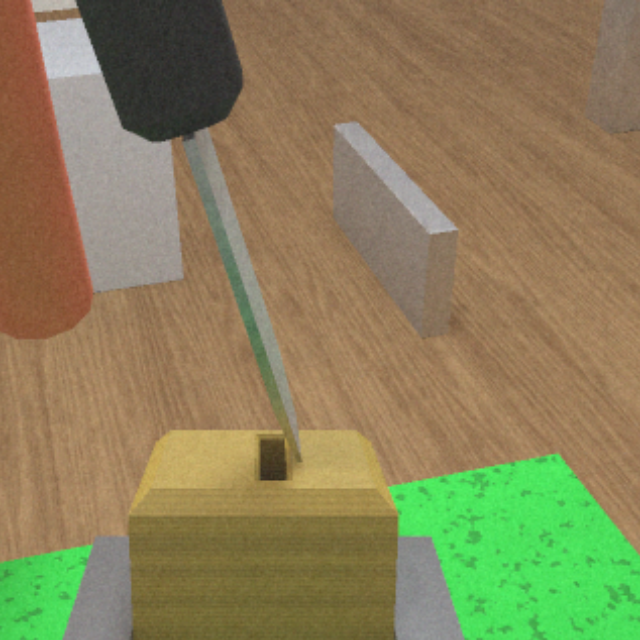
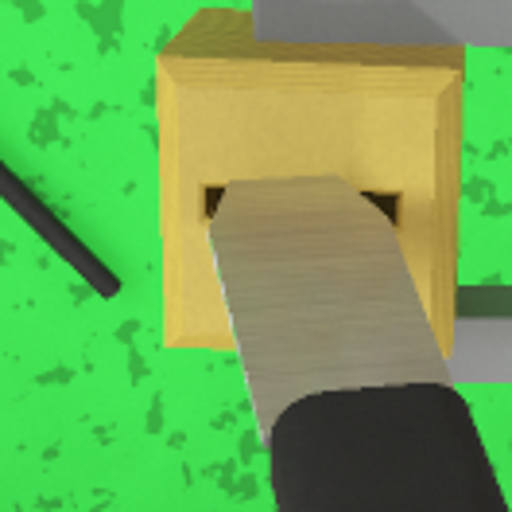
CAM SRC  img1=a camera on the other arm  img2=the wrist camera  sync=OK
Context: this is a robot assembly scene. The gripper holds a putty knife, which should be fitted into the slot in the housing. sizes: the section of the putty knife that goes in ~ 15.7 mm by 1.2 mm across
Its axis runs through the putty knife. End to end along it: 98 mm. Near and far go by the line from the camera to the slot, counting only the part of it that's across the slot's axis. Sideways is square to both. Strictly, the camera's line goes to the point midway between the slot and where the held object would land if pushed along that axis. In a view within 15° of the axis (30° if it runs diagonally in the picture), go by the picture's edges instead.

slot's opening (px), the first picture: [272, 455]
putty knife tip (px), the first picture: [296, 439]
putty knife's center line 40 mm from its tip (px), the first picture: [178, 81]
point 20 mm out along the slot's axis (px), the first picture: [273, 273]
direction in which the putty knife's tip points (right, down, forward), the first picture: [0.29, 0.79, 0.54]
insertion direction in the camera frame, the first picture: [0.00, 0.95, 0.31]
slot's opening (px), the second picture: [301, 207]
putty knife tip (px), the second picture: [283, 180]
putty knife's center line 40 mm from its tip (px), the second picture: [374, 460]
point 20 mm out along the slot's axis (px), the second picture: [277, 269]
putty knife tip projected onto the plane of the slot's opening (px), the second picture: [284, 176]
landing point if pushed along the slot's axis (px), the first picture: [296, 451]
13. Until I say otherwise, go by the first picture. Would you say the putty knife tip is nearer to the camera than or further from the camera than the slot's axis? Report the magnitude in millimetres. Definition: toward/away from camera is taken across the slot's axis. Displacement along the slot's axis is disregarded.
further, 1.6 mm
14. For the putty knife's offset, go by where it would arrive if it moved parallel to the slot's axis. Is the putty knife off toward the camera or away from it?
away
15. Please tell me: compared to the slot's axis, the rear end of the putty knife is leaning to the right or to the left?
left
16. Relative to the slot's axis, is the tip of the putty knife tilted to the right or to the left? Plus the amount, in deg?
right, 16°
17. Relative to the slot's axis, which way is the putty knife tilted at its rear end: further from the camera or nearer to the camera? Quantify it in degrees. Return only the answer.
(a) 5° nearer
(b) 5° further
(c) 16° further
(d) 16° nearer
d
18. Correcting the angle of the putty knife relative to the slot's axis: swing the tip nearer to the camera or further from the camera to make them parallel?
nearer
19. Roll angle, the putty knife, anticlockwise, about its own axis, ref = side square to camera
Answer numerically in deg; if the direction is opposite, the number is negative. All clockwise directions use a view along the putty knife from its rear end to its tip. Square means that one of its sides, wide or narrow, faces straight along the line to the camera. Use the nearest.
-6
